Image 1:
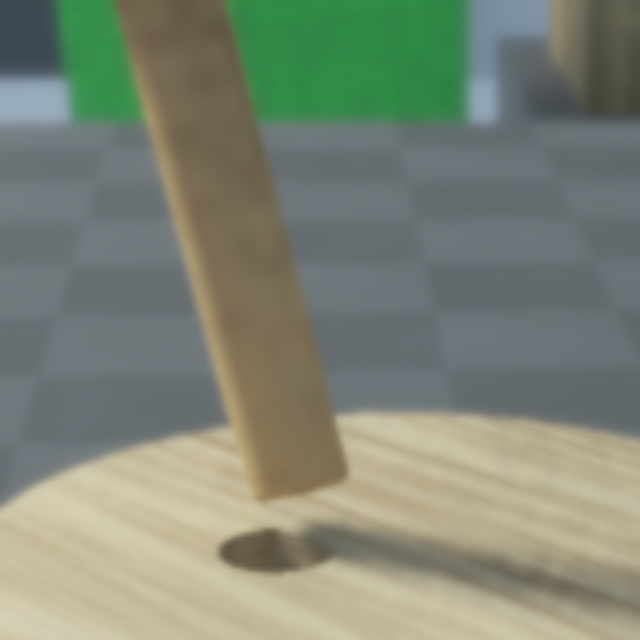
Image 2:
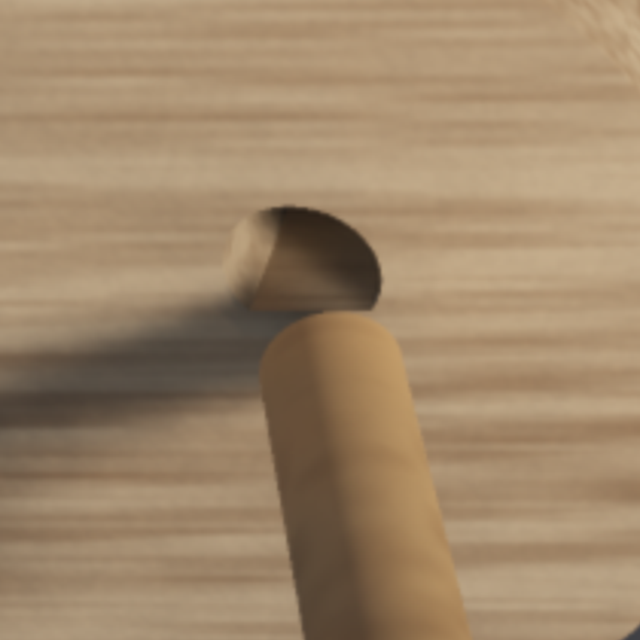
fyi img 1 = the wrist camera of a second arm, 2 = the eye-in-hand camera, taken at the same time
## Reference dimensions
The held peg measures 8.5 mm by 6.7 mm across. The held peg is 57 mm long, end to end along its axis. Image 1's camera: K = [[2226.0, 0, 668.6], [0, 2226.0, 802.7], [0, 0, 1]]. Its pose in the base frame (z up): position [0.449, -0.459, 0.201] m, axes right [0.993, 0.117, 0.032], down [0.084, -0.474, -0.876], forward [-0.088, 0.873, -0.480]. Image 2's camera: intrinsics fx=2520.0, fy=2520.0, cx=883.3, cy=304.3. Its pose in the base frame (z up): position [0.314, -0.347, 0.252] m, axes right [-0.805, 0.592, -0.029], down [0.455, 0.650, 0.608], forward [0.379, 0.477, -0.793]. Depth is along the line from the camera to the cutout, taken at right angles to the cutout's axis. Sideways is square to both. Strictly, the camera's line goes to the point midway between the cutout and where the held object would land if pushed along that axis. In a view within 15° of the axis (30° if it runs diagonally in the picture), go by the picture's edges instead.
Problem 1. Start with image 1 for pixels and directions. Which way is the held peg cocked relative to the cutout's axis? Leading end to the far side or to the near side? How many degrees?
14° to the near side
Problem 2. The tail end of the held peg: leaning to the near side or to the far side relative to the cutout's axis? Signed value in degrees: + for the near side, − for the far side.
-14
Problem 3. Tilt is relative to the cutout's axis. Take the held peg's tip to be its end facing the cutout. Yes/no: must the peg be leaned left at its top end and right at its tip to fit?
no
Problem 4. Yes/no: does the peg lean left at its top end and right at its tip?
yes
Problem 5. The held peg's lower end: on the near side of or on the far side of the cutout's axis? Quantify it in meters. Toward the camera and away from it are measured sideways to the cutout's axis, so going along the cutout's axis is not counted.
0.004 m to the far side
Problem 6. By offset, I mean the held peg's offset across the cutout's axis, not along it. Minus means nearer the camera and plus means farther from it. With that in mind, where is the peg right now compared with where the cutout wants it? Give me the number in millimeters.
+4 mm
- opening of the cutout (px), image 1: (277, 550)
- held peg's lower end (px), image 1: (303, 489)
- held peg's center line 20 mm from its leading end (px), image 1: (237, 243)
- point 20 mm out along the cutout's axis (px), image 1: (264, 306)
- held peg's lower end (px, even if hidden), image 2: (330, 365)
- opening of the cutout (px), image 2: (302, 271)
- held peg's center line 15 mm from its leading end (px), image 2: (363, 522)
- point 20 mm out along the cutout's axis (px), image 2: (223, 491)
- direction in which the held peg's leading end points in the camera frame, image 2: [-0.29, -0.57, 0.77]
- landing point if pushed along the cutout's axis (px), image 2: (342, 328)
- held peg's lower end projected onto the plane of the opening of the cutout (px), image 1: (305, 530)
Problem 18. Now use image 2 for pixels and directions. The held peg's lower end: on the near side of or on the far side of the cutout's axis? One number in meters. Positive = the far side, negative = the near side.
0.003
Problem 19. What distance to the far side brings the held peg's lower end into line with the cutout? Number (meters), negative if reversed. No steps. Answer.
-0.003
